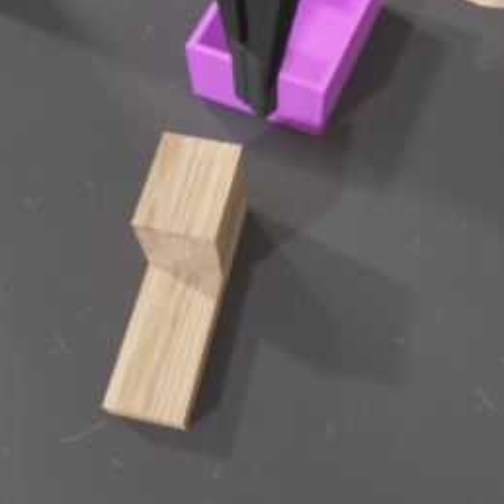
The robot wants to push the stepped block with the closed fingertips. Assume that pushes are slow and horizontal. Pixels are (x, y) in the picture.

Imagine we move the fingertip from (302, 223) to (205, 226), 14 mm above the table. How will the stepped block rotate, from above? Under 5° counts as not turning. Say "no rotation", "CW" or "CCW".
CCW
